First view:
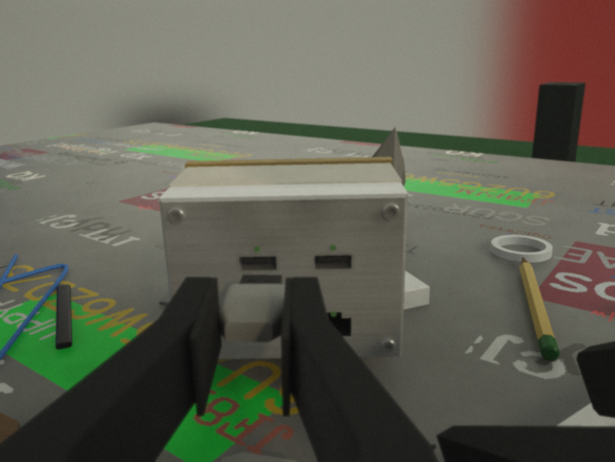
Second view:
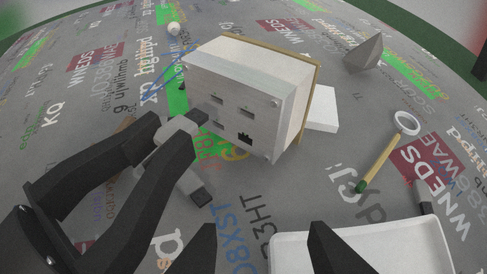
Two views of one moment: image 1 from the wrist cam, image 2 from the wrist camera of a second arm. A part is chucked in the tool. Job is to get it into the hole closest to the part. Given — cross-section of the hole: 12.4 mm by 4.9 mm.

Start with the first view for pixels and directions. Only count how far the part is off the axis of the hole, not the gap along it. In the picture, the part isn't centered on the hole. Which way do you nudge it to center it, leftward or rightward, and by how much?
Leftward, 3 mm
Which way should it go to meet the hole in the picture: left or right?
Left
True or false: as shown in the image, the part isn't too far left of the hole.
True
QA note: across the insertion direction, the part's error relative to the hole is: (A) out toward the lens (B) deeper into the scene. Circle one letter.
A
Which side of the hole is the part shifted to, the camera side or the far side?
The camera side, 2 mm.
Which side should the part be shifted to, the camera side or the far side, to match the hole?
The far side, 2 mm.
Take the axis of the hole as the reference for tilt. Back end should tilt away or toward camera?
away
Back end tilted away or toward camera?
toward
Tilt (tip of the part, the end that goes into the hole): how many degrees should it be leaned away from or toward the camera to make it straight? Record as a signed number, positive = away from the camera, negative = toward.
-3°
